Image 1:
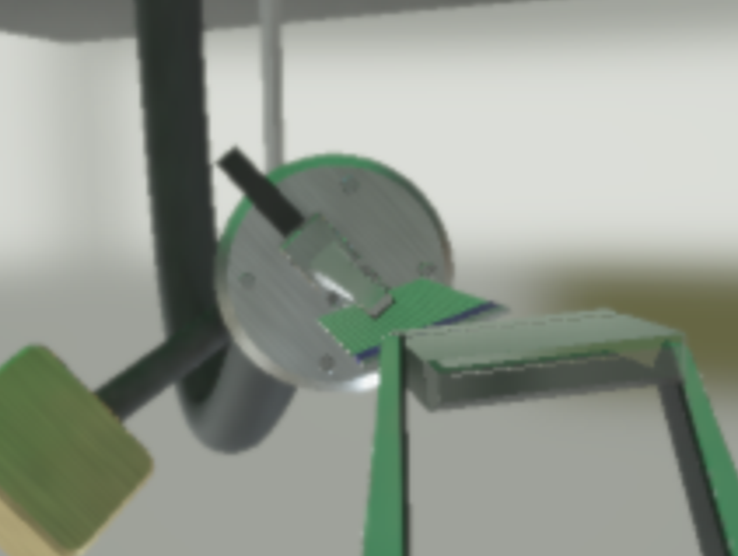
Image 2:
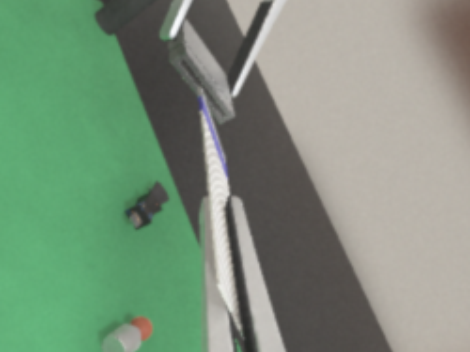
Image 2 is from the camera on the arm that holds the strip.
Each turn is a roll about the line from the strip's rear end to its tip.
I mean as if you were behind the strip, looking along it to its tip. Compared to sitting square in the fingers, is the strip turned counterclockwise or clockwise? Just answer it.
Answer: counterclockwise
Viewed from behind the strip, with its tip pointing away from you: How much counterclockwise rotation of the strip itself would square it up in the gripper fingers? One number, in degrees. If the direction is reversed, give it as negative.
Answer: -23
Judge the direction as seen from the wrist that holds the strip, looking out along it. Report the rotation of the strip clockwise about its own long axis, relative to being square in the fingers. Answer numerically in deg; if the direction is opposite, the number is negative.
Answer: -23
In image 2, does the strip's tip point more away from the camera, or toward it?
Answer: away
